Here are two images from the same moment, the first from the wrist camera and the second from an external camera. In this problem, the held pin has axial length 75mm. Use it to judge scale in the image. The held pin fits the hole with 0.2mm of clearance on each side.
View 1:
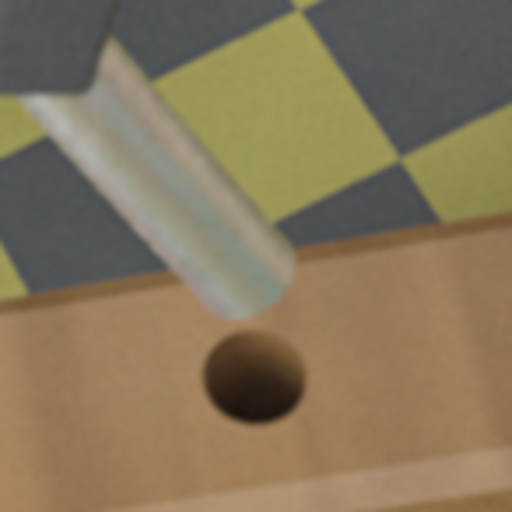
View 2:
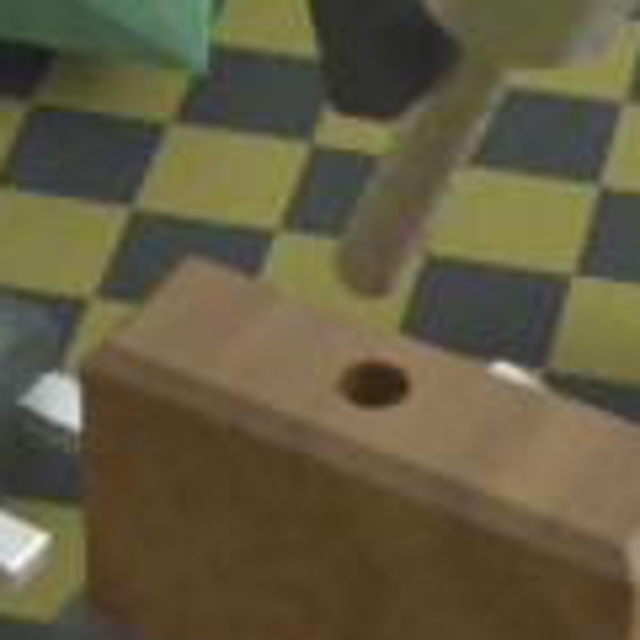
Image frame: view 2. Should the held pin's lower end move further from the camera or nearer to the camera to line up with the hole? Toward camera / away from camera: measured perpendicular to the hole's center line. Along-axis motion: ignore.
Further
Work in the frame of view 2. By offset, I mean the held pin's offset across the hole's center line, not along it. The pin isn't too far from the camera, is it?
No, it isn't.
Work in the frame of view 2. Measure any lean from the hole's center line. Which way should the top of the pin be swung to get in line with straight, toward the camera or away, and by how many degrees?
Away from the camera, 27°
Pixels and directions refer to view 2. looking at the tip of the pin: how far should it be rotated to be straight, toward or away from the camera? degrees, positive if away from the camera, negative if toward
-27°
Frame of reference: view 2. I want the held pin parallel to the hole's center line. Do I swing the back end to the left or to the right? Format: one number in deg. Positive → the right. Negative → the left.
-12
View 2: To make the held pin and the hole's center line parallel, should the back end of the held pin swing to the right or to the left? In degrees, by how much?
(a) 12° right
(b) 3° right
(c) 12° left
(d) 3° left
c
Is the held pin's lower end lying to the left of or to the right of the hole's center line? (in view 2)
Left
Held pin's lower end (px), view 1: (250, 277)
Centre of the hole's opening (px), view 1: (254, 377)
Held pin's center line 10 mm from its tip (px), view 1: (167, 184)
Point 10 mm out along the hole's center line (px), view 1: (251, 318)
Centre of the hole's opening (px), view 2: (373, 384)
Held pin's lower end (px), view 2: (368, 266)
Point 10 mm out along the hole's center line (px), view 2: (376, 294)
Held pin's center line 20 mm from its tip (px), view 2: (422, 162)
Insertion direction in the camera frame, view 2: [0.00, 0.73, 0.68]
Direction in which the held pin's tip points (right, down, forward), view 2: [-0.18, 0.33, 0.93]
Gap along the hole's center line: 1.4 cm
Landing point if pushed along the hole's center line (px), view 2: (364, 391)
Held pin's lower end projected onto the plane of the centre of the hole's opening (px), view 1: (254, 359)
